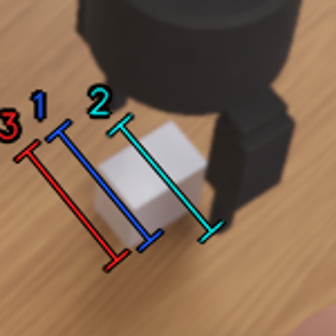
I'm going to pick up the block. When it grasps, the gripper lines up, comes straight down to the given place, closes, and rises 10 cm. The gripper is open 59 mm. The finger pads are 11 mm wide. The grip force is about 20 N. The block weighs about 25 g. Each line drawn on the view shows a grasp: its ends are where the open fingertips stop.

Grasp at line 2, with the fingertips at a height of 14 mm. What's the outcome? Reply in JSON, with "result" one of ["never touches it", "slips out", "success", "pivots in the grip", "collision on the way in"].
{"result": "success"}
